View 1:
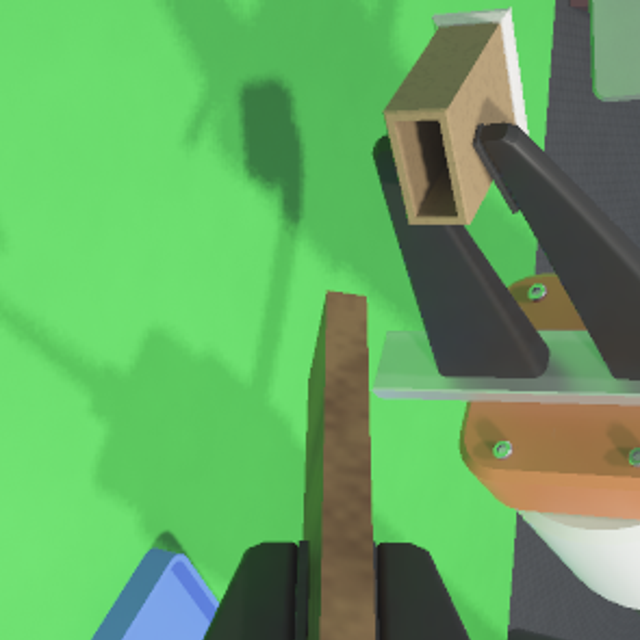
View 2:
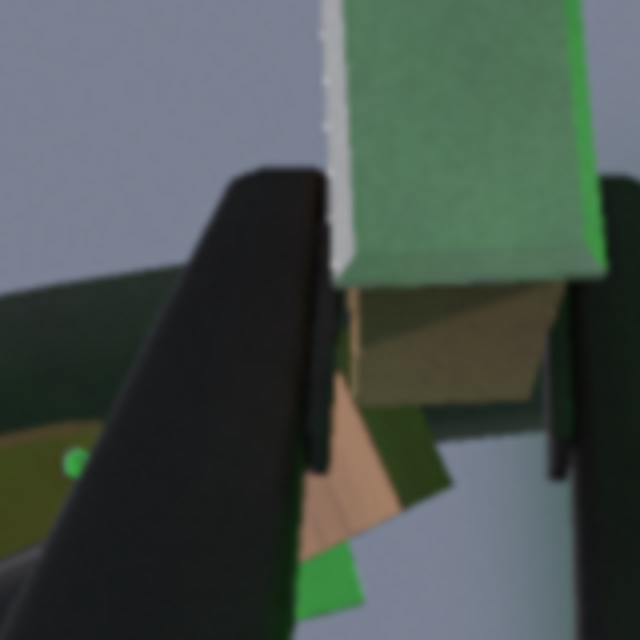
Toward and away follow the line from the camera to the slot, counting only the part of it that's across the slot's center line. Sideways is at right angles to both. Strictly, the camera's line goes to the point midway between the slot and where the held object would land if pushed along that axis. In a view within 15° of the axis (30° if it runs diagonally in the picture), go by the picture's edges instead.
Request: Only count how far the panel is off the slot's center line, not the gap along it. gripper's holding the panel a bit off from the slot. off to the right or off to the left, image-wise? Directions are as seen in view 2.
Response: to the left
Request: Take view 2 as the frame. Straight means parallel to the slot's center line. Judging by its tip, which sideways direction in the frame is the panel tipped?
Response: Right
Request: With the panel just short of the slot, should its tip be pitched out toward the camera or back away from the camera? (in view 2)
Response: Out toward the camera
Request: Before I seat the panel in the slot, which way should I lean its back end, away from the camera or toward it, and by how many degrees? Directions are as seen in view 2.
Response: Away from the camera, by 3 degrees.
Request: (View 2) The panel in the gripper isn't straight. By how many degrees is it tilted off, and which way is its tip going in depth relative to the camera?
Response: 3°, tip away from the camera
